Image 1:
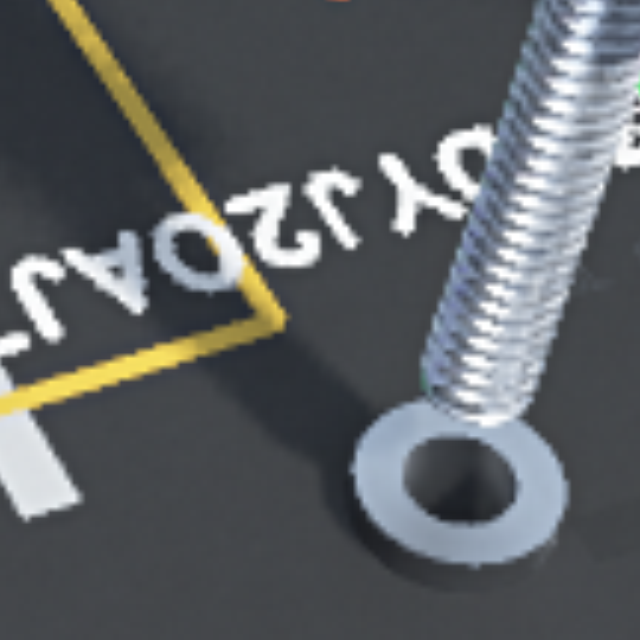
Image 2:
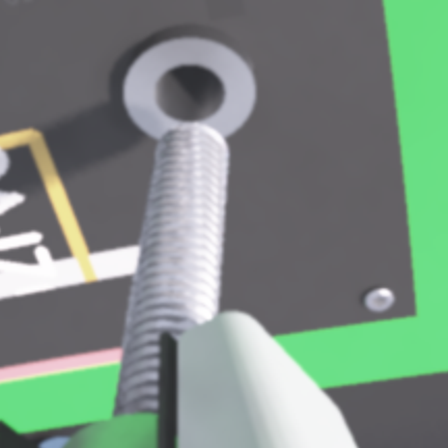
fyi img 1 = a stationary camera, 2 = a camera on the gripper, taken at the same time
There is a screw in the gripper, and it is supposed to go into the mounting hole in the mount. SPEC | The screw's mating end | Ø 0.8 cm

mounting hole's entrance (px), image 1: [459, 479]
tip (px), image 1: [473, 388]
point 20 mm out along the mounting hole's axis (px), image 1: [509, 291]
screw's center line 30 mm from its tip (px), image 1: [585, 54]
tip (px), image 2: [192, 152]
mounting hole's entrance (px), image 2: [189, 93]
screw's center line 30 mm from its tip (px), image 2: [170, 327]
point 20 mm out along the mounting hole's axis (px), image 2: [191, 199]
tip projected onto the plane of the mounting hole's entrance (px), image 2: [191, 100]
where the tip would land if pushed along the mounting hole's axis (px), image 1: [448, 483]
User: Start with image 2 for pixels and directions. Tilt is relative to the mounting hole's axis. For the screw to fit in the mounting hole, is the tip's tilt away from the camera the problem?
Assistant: Yes
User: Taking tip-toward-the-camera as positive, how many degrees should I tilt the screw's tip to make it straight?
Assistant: 5.5 degrees
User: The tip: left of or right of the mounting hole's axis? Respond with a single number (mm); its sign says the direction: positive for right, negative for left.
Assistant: 0
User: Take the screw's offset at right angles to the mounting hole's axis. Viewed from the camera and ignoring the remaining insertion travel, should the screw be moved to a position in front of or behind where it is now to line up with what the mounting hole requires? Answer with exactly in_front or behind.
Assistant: in_front
